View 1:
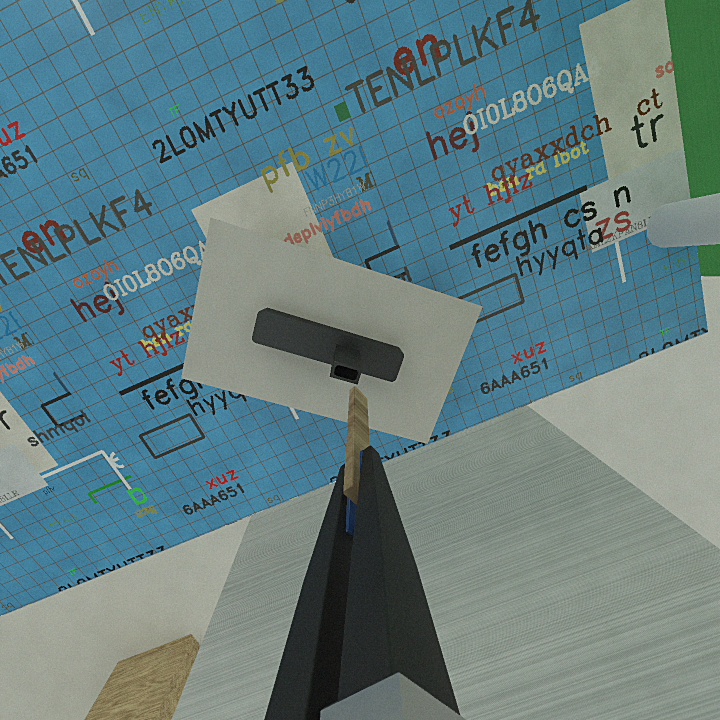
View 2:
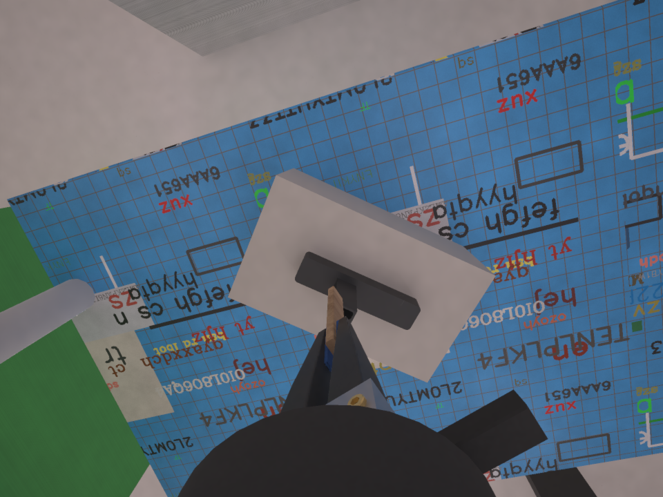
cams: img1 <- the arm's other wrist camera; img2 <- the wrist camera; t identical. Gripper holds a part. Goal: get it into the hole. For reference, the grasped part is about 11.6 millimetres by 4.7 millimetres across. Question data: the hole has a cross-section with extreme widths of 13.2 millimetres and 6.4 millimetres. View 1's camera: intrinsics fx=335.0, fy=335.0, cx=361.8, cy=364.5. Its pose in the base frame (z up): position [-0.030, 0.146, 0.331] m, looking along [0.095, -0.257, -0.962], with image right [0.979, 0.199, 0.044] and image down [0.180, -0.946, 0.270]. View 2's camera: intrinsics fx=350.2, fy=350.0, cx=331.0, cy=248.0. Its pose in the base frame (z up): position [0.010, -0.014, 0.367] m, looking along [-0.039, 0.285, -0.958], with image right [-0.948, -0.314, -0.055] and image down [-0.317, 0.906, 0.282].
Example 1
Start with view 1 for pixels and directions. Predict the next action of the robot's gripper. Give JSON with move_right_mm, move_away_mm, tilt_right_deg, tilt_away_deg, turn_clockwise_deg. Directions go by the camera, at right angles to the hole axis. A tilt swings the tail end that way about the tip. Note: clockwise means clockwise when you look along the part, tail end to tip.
{"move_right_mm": -6.4, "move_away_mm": -13.3, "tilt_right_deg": 2, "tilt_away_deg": -6, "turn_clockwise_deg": -32}
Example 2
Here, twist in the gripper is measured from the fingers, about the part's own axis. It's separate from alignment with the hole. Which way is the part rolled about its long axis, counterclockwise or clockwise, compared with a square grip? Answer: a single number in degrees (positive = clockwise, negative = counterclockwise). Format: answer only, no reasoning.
0
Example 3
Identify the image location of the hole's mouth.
(346, 373)
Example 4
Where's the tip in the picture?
(358, 395)
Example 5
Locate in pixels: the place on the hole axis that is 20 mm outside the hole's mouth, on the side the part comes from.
(346, 384)
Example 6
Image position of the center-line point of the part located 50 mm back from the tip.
(358, 447)
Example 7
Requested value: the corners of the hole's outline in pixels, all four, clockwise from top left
(336, 364), (358, 371), (355, 381), (333, 375)
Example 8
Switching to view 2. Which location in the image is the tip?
(335, 294)
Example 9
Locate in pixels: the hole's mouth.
(343, 312)
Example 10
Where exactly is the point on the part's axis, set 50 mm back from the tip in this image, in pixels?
(335, 323)
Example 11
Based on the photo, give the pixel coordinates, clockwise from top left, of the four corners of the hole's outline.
(336, 305), (353, 312), (349, 320), (332, 312)
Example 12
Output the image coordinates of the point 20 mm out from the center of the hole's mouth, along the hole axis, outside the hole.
(342, 327)
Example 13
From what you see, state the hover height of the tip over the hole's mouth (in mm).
0.7 mm
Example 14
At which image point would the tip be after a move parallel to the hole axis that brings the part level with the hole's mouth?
(335, 294)
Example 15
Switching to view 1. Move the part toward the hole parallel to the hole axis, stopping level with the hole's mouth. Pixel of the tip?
(358, 394)
